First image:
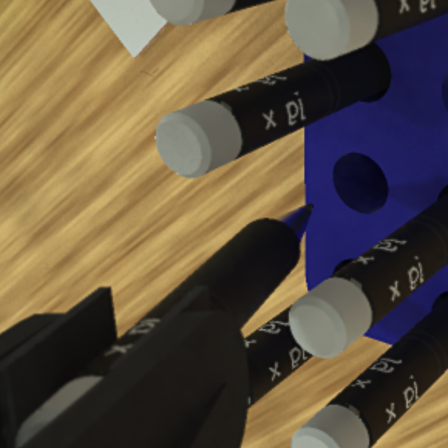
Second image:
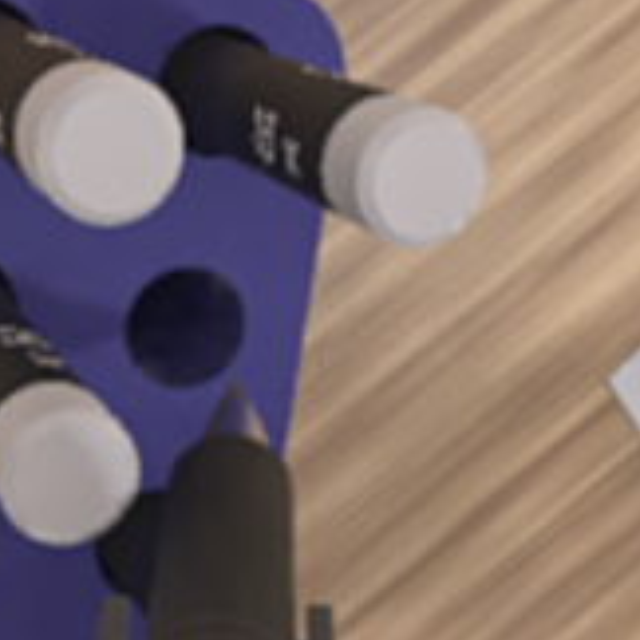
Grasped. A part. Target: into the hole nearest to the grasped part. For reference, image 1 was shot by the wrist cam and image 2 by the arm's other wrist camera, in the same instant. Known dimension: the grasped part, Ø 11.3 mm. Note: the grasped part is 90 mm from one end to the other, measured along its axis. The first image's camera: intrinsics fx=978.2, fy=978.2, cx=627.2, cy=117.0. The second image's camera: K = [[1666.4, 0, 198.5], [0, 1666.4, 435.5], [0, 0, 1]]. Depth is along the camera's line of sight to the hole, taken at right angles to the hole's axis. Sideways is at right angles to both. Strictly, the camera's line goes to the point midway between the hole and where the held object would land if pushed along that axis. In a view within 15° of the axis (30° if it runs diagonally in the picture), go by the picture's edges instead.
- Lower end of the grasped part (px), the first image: x=310, y=206
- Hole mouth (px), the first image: x=360, y=183
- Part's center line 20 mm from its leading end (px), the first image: x=276, y=240
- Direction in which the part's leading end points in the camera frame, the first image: [-0.01, -0.22, 0.97]
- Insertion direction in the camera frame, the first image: [0.35, -0.30, 0.89]
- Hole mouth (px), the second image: x=185, y=328
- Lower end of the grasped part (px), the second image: x=236, y=384
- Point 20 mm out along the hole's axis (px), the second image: x=247, y=381
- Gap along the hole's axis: 16.5 mm
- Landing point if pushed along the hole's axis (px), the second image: x=185, y=340
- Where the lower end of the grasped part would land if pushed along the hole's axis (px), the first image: x=359, y=177

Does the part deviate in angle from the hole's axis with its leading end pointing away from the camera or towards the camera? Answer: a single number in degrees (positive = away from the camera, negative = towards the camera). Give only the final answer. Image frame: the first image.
21

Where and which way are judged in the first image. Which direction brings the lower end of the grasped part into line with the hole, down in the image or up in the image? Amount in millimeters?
Down, 1.2 mm

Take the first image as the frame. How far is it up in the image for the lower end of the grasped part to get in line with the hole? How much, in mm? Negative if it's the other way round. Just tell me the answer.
-1.2

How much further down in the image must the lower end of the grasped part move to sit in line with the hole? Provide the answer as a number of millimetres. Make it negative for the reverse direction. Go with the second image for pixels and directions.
-1.4

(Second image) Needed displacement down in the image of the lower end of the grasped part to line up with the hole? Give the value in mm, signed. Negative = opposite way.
-1.4

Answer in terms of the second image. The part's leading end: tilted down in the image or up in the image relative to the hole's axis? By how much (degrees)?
Up, 5 degrees
